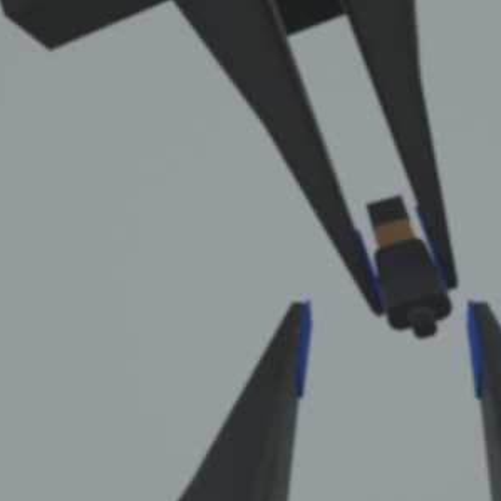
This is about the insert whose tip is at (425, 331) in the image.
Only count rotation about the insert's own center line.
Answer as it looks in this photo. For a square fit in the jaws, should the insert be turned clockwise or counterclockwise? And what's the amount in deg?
counterclockwise, 6°
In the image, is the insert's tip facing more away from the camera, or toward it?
toward
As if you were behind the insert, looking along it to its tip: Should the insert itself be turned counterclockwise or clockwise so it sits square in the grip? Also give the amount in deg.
clockwise, 6°
